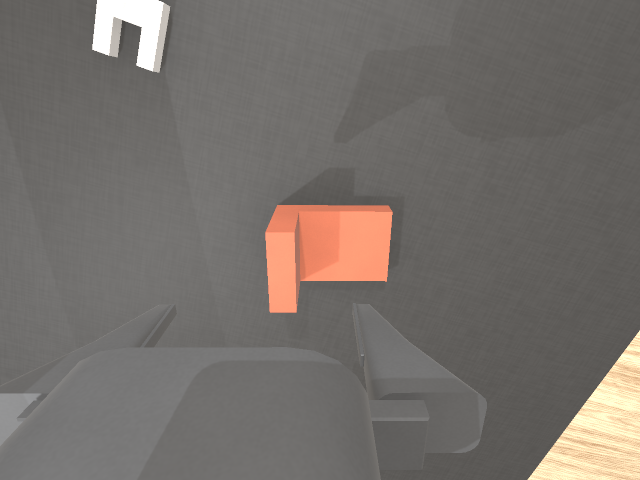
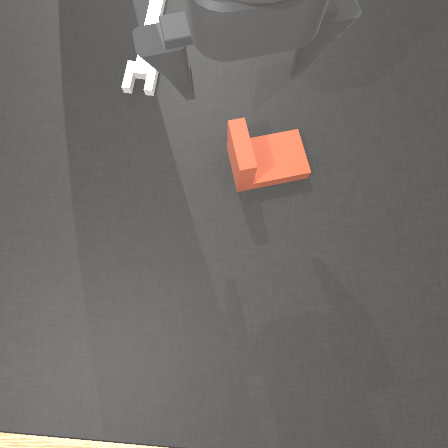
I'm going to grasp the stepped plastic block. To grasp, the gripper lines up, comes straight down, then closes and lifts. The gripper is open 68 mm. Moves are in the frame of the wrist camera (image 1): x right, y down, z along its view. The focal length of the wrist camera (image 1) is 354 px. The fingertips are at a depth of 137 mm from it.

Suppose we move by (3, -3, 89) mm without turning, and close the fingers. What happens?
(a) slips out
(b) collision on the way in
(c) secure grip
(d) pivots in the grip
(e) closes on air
c

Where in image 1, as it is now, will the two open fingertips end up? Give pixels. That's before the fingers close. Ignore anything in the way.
(237, 277) and (344, 277)

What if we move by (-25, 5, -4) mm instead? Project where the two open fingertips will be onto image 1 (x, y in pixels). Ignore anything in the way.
(106, 324) and (286, 324)

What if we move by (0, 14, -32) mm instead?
(131, 376) and (362, 375)
